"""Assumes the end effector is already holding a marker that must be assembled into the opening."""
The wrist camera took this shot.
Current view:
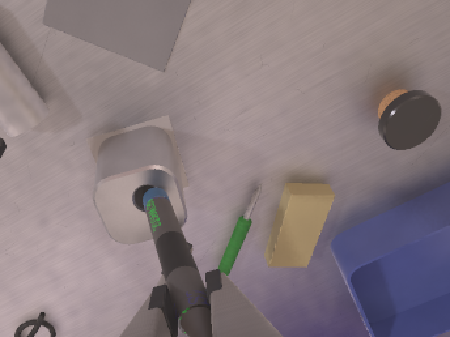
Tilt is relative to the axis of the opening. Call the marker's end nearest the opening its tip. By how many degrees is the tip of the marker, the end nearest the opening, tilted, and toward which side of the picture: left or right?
6° to the left
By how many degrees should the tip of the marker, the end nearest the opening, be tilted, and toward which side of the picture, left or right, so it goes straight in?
6° to the right
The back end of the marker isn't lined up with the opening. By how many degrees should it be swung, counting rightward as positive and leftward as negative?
-6°
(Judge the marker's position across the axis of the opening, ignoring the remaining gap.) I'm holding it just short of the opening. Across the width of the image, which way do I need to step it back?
To the left.
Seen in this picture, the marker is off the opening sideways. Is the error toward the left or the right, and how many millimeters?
Toward the right, 3.8 mm
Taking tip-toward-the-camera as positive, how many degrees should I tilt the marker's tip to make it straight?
6 degrees
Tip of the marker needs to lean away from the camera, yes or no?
No
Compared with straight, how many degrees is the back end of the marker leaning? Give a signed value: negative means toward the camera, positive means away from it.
-6°
